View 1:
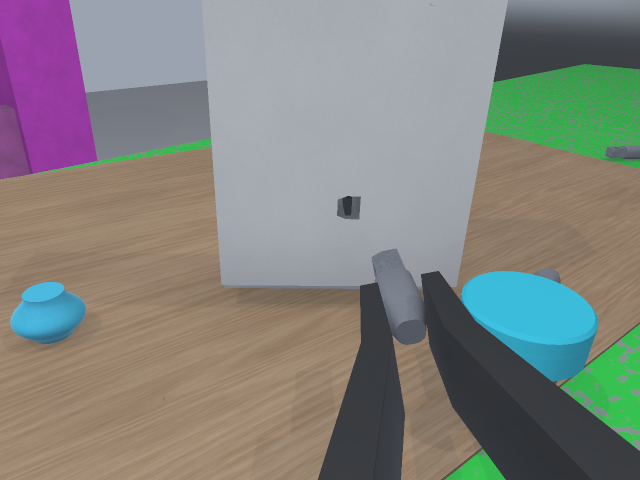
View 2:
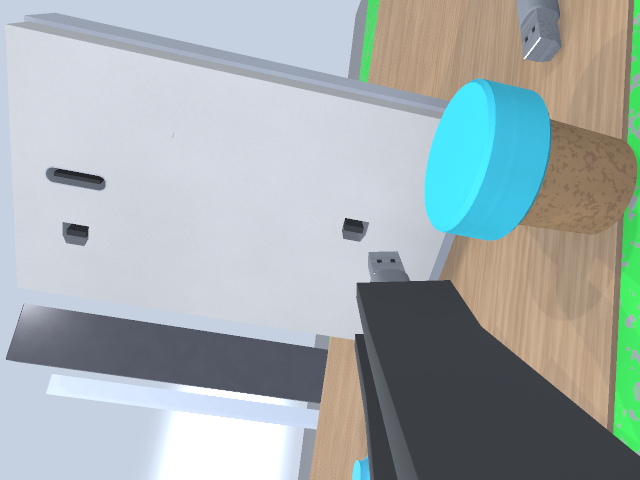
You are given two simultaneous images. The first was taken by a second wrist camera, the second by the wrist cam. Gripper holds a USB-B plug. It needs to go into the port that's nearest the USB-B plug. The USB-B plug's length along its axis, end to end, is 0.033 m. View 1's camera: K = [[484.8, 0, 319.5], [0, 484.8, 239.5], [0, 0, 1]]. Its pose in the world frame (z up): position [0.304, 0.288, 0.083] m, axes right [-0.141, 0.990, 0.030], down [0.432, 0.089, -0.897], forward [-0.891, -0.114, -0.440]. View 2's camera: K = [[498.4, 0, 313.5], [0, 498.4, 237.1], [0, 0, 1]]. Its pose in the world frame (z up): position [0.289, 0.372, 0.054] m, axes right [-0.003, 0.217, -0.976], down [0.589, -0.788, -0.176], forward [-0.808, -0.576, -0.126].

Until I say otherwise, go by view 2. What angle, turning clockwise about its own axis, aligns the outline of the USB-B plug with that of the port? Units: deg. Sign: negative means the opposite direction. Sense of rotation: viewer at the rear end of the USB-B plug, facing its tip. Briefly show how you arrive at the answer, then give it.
Across its tip, its midline runs from (367, 263) to (396, 262)
Matched to the port, that would run from (368, 260) to (396, 265)
So it's rolled about 13° counterclockwise
Final answer: 13
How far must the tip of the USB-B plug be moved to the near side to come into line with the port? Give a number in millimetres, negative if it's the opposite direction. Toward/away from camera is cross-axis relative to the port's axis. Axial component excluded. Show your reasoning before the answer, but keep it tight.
View 2: tip at (382, 263), port at (354, 230)
View 1: tip at (385, 262), port at (348, 207)
Let g be the gap along the axis, d the offset away from view 2's camera, and s the offset to the right in view 2
s ≈ 5.4 mm
In view 2 it looks 10.6 mm out along the axis: 0.44 g + 0.9 d - 0.03 s = 10.6
In view 1 it looks 6.6 mm across the axis (right is positive): -0.97 d + 0.24 s = 6.6
Solving: g = 35.6 mm, d = -5.5 mm
Final answer: -5.5
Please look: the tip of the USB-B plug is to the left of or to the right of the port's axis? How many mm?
Right, 5.4 mm
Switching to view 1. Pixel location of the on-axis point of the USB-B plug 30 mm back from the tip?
(408, 324)
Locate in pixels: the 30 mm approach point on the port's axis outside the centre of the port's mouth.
(357, 247)
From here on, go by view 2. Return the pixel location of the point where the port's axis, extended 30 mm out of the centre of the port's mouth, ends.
(365, 274)
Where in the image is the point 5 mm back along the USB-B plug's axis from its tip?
(385, 271)
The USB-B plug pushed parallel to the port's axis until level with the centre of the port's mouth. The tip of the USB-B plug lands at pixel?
(365, 212)
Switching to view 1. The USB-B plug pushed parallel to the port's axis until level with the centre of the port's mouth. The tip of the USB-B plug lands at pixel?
(369, 213)
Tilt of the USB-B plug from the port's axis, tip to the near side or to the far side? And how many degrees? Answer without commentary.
Far side, 1°
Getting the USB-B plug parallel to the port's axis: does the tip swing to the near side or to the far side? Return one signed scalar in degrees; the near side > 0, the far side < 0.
1
